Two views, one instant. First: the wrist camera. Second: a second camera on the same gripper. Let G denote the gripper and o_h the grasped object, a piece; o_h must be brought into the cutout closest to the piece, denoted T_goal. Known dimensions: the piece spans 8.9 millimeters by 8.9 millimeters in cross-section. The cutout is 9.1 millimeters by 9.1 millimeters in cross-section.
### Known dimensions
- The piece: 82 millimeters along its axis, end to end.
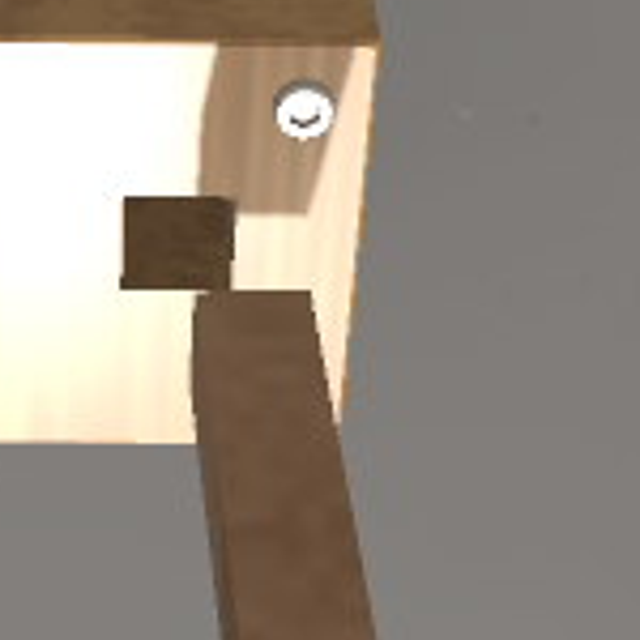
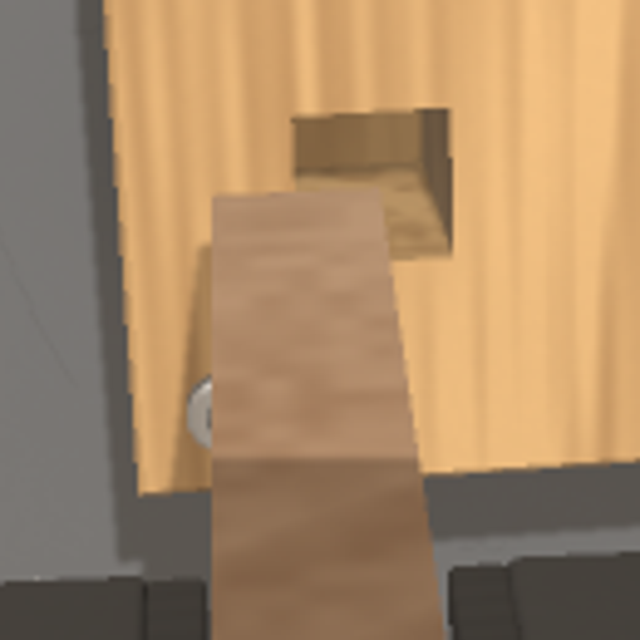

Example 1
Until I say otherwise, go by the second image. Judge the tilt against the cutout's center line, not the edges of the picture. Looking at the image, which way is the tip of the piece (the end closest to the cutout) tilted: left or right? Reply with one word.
right
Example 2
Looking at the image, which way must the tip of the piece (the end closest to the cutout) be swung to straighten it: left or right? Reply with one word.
left
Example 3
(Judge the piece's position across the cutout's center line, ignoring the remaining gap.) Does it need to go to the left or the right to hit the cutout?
right
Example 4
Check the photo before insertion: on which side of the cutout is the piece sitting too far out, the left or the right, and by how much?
The left, 5.0 mm
